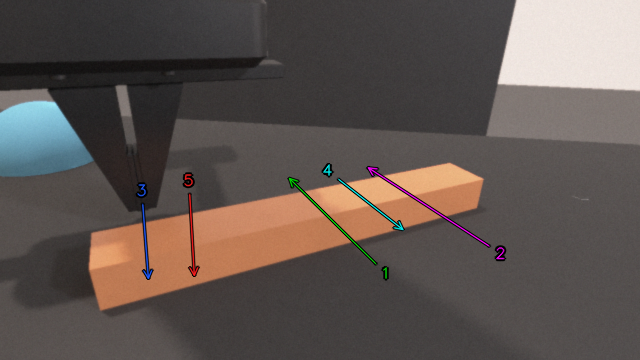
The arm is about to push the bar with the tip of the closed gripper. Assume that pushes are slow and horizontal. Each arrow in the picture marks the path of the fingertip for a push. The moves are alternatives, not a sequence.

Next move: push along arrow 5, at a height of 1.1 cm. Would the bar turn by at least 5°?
Yes.

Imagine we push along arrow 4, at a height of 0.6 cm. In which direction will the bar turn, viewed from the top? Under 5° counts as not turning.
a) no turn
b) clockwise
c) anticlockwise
b

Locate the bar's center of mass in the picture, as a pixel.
(319, 218)
